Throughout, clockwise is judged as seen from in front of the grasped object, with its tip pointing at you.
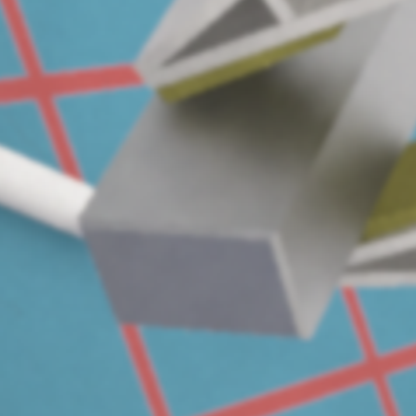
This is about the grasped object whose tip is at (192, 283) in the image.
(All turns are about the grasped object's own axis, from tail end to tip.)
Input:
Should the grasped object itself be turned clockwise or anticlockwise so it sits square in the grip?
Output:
anticlockwise
